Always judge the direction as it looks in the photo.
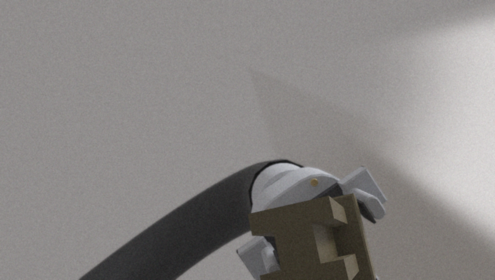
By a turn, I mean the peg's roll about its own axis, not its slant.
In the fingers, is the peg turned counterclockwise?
no
